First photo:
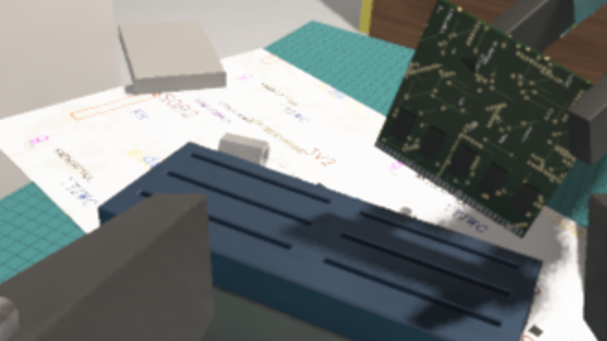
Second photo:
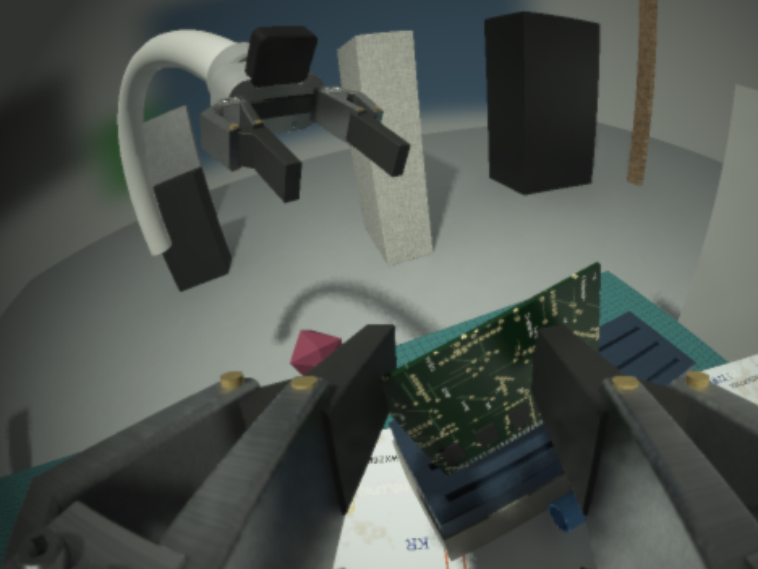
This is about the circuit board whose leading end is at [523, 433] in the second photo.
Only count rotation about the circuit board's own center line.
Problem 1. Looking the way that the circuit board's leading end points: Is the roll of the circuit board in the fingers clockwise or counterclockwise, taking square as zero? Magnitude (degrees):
25.0° counterclockwise
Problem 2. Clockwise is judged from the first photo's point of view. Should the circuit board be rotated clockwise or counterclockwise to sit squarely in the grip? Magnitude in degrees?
25.0° clockwise
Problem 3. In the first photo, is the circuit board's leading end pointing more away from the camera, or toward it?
Away
